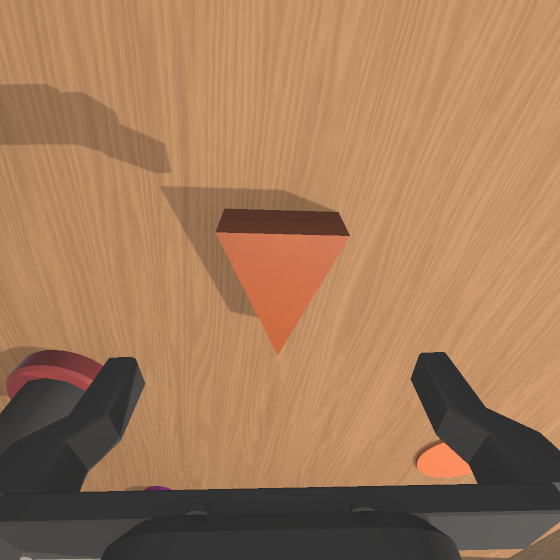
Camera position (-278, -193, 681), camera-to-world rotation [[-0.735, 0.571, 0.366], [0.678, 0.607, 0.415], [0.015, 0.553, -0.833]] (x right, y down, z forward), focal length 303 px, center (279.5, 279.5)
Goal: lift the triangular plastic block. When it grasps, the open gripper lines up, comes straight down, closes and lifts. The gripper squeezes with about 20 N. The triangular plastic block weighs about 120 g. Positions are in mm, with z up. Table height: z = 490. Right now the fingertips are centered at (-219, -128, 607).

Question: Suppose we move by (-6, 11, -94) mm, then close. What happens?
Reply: It's held firmly, and lifts cleanly.

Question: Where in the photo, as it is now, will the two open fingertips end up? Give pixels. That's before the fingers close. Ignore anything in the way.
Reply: (216, 256) and (374, 254)

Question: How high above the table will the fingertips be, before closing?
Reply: 23 mm

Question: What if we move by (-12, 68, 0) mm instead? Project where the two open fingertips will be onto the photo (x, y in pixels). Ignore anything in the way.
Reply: (288, 433) and (513, 429)

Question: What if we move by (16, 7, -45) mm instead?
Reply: (167, 321) and (359, 318)

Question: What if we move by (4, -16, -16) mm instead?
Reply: (113, 323) and (369, 319)

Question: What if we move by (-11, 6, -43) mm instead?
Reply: (198, 293) and (407, 290)
